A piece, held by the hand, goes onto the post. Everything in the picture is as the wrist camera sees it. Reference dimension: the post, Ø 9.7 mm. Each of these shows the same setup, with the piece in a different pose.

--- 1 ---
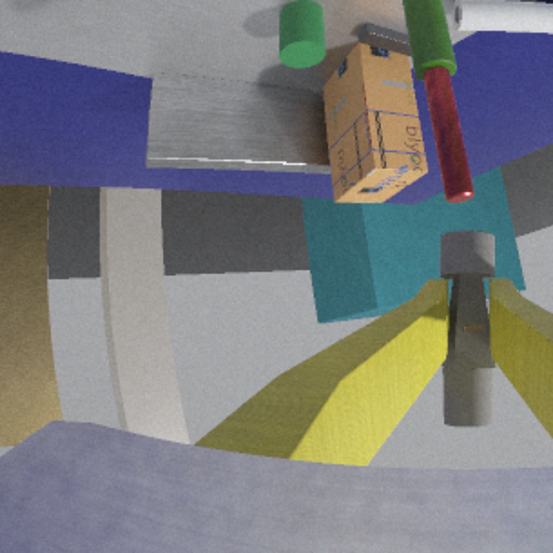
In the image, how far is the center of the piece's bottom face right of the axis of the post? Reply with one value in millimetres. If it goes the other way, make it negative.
0

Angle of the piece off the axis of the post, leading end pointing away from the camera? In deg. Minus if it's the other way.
3

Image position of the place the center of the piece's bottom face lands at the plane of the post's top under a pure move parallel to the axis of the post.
(460, 199)

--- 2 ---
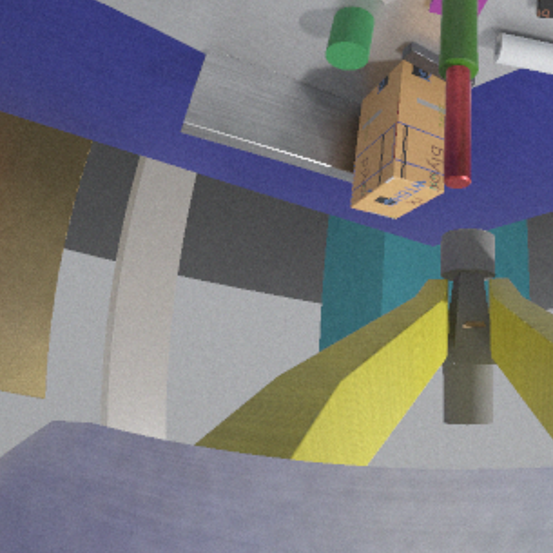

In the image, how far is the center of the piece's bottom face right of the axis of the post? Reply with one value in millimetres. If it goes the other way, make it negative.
4

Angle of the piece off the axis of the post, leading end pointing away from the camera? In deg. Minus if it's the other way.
0

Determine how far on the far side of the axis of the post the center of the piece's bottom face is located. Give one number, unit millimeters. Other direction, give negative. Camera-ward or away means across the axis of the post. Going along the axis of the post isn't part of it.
1

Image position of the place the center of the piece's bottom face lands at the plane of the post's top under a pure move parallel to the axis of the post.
(467, 184)

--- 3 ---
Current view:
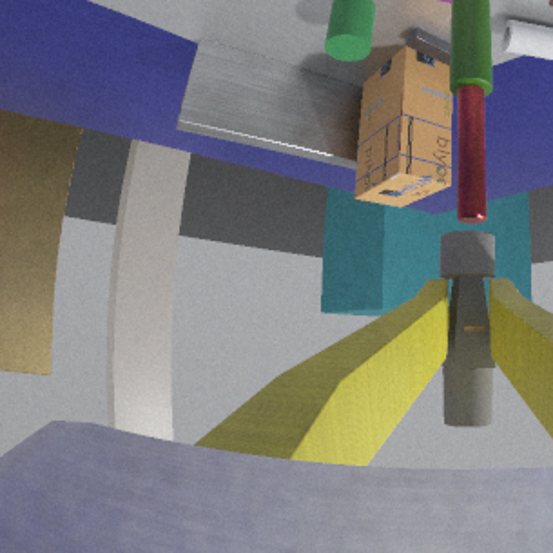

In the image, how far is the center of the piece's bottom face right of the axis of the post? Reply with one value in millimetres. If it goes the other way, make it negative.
-1

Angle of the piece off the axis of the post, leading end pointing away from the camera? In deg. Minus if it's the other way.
0

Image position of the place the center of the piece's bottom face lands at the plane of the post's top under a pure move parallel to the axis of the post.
(467, 219)

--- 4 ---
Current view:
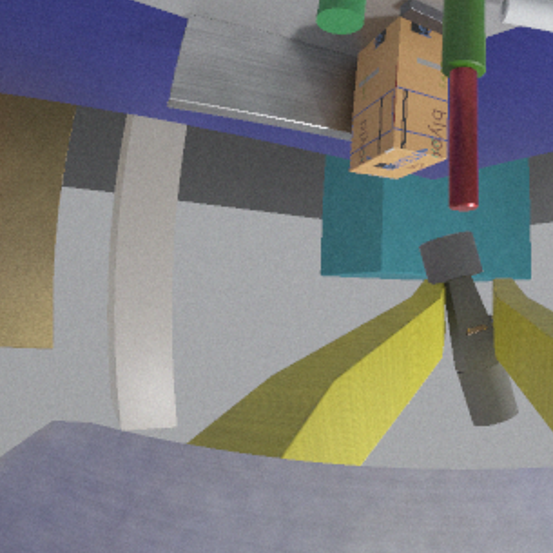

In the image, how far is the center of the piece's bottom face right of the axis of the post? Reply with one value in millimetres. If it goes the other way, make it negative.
-6

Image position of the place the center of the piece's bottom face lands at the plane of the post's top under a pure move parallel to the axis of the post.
(445, 208)

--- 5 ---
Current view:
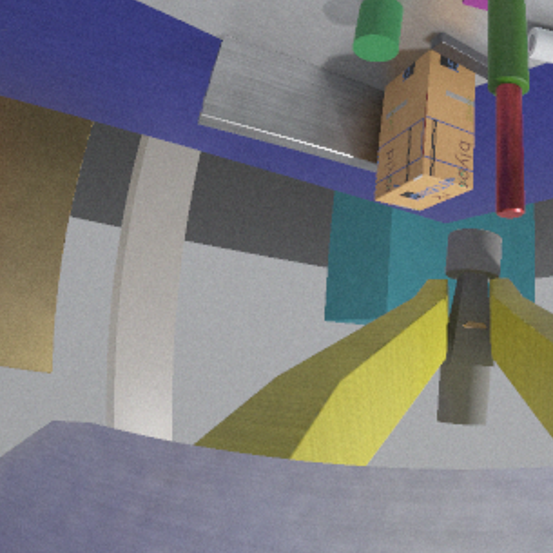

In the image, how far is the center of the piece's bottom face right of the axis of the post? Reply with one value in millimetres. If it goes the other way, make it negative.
-12

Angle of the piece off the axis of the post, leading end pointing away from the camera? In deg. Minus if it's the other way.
4

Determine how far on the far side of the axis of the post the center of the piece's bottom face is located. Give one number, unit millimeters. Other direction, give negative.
0

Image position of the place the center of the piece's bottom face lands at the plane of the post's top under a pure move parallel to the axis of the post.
(475, 214)

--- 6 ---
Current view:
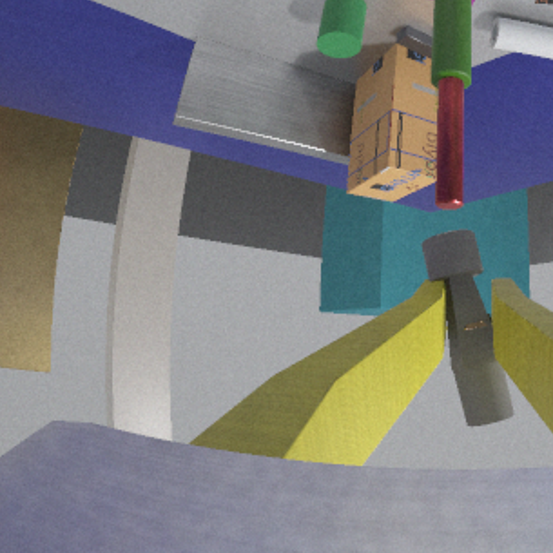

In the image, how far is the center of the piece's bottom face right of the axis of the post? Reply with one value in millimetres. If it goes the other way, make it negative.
0

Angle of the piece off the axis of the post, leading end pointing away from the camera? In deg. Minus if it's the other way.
2

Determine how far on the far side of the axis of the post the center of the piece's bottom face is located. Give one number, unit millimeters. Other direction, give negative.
-4

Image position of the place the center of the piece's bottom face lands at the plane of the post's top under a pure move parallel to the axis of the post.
(448, 202)

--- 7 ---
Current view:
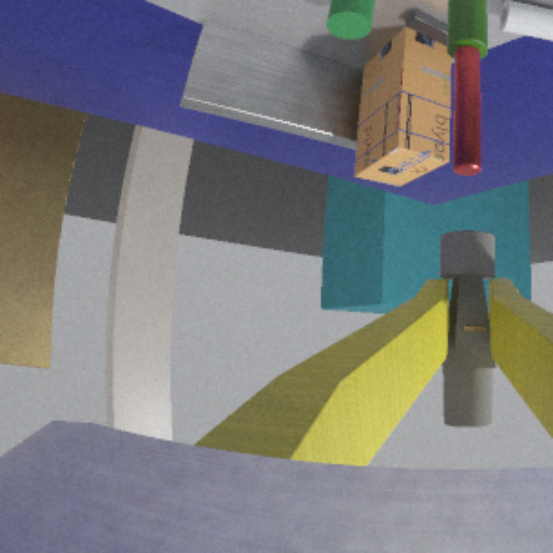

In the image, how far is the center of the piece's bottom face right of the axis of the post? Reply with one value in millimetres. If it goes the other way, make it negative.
0

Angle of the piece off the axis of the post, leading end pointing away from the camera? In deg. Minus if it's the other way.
0

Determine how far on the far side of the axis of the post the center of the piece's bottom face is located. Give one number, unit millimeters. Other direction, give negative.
0

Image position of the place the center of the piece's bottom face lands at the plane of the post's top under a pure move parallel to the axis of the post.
(467, 171)
